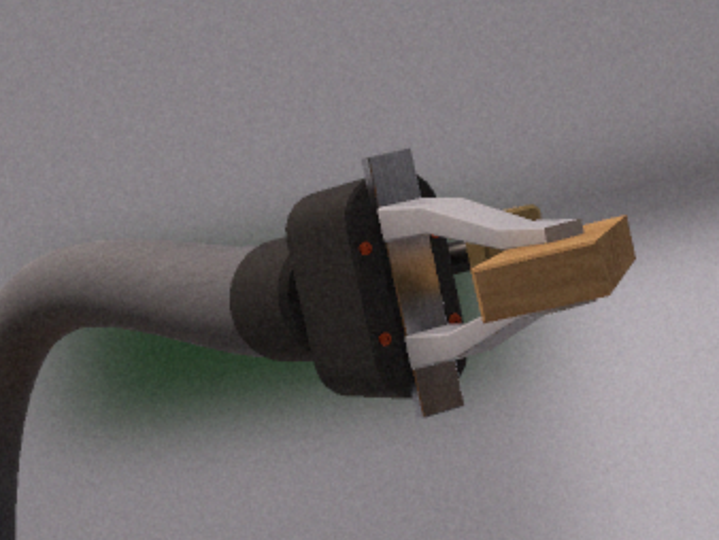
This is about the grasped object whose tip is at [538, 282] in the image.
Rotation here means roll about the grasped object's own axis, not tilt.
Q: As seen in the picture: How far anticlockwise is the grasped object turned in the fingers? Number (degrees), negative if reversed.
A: 1.3
